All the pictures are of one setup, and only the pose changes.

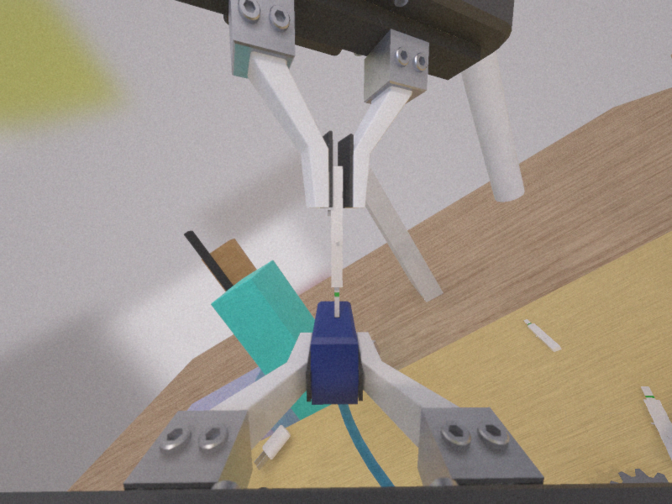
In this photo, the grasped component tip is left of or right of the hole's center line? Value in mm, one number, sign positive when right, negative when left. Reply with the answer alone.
0

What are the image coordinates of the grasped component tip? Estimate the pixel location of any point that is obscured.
[336, 315]

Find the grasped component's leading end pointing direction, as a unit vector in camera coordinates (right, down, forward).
[0.00, 0.99, 0.14]

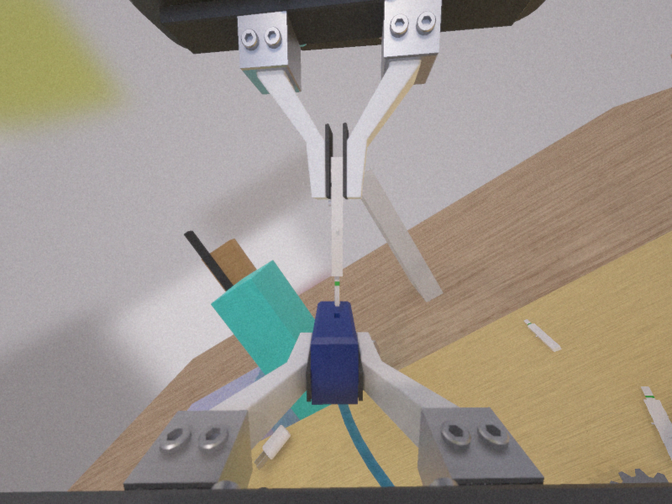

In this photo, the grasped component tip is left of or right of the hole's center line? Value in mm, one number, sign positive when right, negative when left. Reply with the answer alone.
0

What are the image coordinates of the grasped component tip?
[337, 304]

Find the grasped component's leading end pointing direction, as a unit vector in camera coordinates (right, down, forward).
[0.00, 0.99, 0.13]

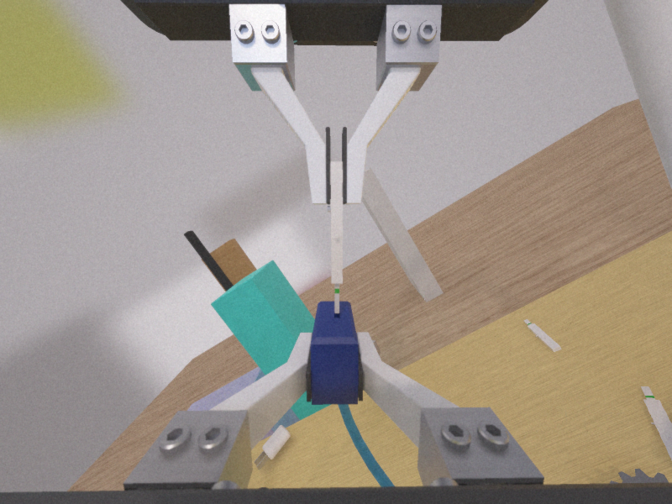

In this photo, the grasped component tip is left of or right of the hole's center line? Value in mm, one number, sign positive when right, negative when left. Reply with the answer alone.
0

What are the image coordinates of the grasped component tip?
[337, 311]

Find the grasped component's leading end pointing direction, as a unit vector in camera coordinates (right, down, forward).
[0.01, 0.99, 0.15]

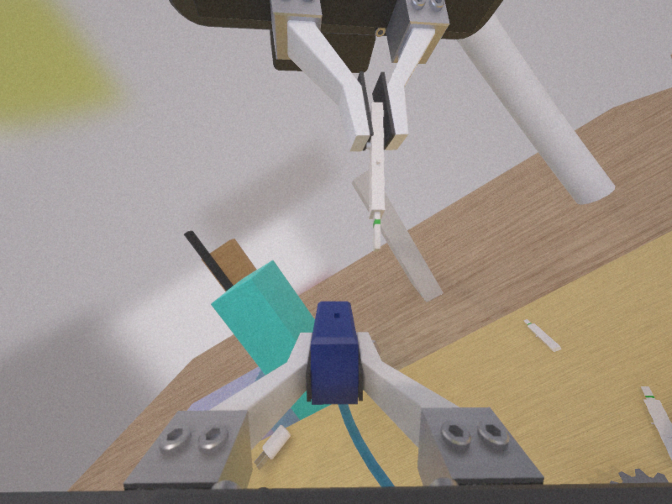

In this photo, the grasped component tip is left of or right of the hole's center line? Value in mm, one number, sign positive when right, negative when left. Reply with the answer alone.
14

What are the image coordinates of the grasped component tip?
[376, 250]

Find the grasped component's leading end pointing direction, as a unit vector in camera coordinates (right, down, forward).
[-0.04, 0.97, -0.25]

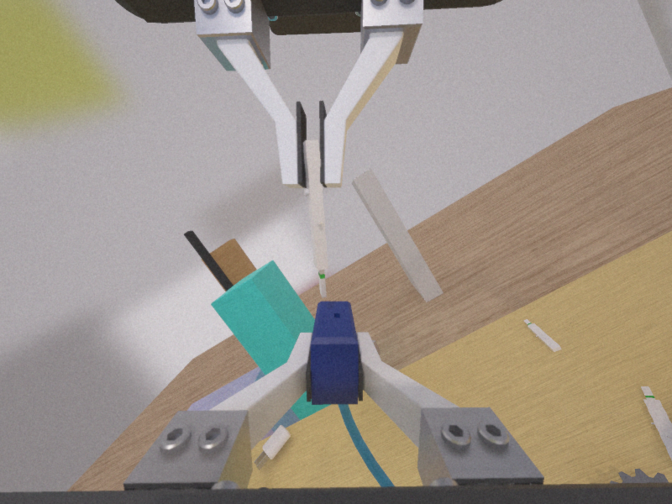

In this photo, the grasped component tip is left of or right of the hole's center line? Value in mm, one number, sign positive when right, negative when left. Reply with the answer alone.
-5

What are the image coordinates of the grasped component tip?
[323, 295]

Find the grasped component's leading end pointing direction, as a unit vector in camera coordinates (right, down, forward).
[0.06, 0.95, 0.31]

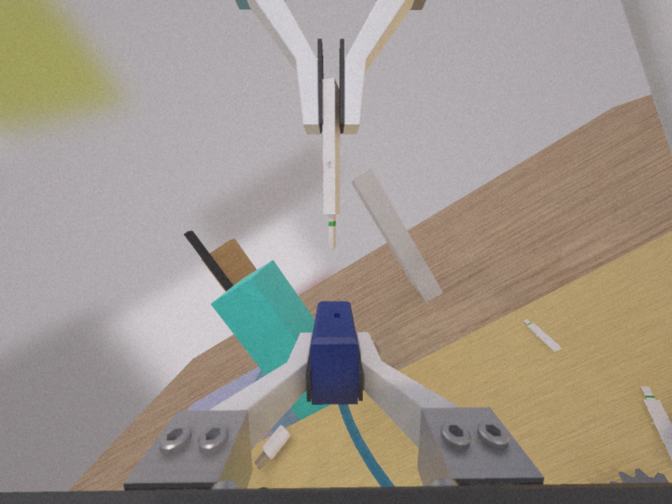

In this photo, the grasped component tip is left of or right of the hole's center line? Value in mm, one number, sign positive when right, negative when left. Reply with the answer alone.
-2

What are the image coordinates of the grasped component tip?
[332, 248]

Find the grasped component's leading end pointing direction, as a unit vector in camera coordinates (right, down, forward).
[0.01, 0.99, 0.15]

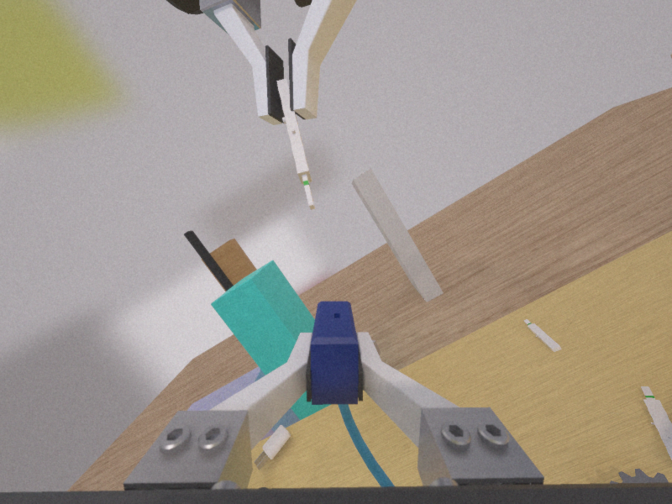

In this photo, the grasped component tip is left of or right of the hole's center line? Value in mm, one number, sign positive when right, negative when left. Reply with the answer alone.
-9

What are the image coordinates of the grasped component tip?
[312, 207]

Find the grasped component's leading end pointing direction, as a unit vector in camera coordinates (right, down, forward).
[0.23, 0.95, -0.23]

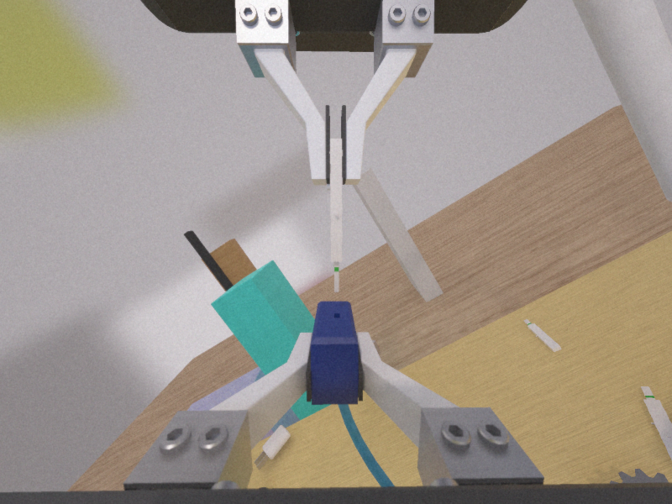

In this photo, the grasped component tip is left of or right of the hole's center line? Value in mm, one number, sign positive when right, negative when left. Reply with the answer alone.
0

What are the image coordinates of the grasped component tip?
[336, 290]

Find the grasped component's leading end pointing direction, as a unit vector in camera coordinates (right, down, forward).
[0.01, 0.99, 0.15]
